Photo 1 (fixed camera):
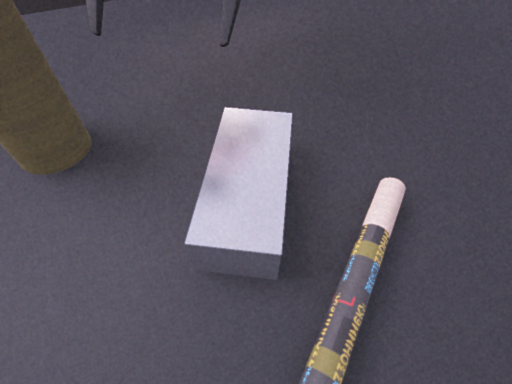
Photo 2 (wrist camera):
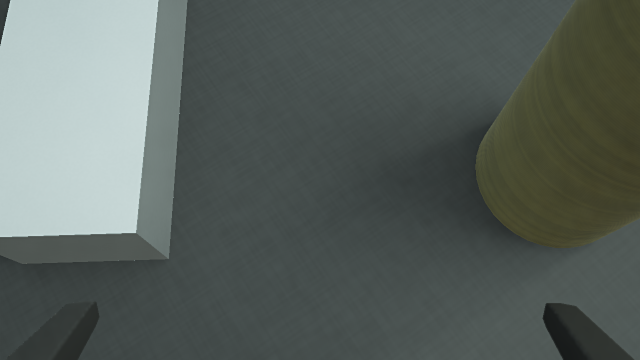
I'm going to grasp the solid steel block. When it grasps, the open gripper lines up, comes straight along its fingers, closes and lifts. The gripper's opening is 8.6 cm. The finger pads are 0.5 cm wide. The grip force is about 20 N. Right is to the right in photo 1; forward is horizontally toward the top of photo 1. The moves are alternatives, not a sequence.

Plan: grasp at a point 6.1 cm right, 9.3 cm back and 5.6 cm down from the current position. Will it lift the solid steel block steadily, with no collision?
Yes.

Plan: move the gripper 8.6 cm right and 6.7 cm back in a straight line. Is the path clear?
Yes.

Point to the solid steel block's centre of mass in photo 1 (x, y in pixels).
[248, 184]

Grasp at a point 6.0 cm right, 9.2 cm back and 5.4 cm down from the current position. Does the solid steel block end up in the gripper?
Yes.
